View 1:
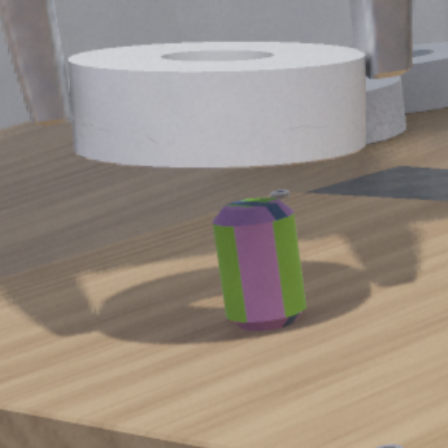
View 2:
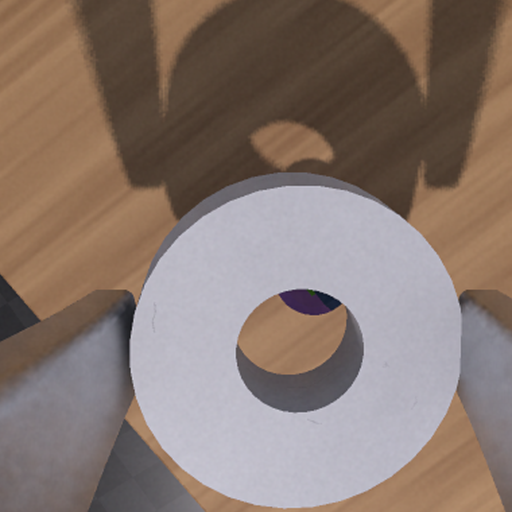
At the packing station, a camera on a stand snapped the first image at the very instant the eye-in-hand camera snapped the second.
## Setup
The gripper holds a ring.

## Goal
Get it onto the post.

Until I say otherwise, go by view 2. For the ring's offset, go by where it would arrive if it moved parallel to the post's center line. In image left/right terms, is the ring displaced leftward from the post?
Yes
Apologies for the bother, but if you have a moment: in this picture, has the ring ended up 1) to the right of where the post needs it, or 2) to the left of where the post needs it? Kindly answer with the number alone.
2
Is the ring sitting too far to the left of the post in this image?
Yes
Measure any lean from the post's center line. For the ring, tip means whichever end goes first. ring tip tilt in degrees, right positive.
-6
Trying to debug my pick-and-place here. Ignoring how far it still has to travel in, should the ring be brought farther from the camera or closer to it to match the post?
Closer
